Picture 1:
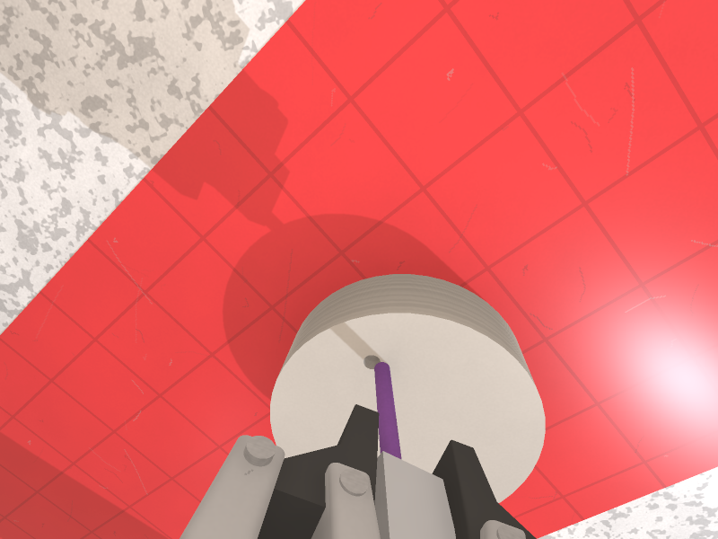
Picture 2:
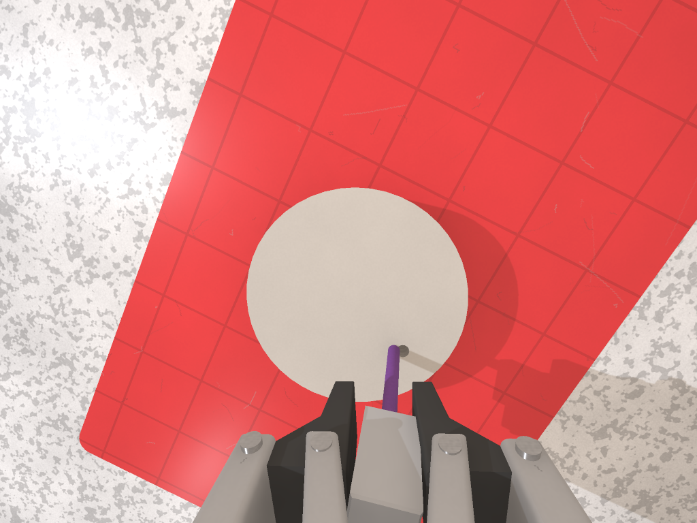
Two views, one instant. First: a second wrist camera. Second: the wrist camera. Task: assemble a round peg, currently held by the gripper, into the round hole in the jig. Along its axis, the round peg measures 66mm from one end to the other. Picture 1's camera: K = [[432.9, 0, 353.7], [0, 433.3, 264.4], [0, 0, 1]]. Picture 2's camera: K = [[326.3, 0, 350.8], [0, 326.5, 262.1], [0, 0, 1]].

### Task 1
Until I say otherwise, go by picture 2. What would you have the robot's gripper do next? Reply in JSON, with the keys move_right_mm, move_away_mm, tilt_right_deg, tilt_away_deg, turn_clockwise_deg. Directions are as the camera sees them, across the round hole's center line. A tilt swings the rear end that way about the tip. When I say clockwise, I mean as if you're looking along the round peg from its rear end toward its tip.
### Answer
{"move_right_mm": 3.3, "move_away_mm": 0.9, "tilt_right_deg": 6, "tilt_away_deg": -5, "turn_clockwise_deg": 0}
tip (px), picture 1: (382, 368)
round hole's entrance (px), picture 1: (372, 362)
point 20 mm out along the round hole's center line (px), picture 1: (365, 411)
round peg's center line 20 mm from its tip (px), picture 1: (386, 415)
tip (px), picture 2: (393, 350)
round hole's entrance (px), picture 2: (402, 351)
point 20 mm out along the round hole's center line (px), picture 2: (407, 378)
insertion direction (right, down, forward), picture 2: [0.08, -0.18, 0.98]
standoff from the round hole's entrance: 0.4 mm
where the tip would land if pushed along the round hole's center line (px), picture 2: (393, 349)
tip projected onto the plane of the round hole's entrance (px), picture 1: (382, 367)
